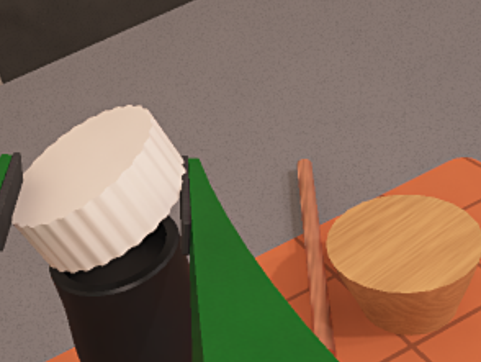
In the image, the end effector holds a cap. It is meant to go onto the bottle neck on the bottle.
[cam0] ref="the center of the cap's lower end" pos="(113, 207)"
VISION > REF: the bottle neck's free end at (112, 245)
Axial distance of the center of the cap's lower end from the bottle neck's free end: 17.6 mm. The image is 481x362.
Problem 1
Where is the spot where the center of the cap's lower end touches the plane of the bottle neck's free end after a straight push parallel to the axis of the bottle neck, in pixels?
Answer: (132, 259)

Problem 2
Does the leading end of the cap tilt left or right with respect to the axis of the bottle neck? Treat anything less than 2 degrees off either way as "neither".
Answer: Right

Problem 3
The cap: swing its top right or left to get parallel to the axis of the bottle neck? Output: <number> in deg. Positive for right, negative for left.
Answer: 17

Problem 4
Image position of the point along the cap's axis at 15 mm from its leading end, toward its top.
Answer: (80, 165)

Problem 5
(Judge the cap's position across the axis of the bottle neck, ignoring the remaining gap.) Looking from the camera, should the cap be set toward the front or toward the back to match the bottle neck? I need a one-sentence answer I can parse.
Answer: It should be set toward the back.

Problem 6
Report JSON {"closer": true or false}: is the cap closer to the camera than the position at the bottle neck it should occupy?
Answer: {"closer": true}

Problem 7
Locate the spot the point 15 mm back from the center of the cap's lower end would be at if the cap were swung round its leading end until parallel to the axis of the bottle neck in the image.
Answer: (96, 158)

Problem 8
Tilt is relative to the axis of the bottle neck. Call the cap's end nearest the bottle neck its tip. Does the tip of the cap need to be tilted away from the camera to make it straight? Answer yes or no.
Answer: yes

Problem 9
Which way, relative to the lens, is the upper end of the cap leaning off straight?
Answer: Away from the lens

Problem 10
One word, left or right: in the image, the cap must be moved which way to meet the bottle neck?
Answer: left

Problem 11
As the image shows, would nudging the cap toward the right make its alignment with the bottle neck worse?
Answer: Yes

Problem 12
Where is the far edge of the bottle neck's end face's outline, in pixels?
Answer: (101, 211)

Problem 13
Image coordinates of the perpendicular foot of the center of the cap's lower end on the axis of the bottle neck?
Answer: (94, 195)

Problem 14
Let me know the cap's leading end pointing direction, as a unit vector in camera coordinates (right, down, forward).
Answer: [0.53, 0.73, 0.44]

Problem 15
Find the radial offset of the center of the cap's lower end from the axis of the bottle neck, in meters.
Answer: 0.0094 m
